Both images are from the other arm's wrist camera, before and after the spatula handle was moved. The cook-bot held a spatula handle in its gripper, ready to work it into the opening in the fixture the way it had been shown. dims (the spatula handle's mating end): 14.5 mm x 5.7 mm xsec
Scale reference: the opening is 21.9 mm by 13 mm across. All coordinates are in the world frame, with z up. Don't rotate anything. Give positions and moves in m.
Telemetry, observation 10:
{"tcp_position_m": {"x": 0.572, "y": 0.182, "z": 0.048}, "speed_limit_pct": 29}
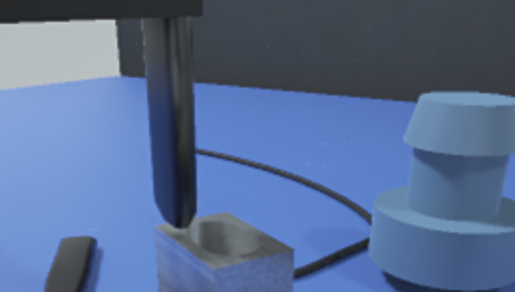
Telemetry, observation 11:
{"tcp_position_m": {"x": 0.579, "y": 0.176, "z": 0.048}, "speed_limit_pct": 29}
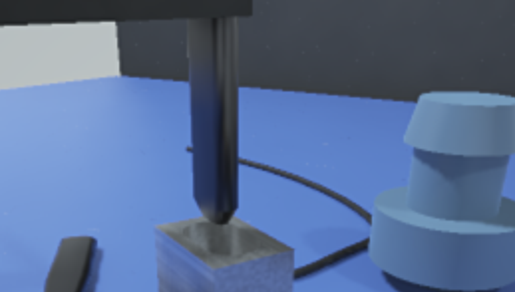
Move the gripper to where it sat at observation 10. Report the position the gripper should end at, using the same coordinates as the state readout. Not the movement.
{"x": 0.572, "y": 0.182, "z": 0.048}
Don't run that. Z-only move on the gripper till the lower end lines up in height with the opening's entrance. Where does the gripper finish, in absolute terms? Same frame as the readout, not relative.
{"x": 0.579, "y": 0.176, "z": 0.044}
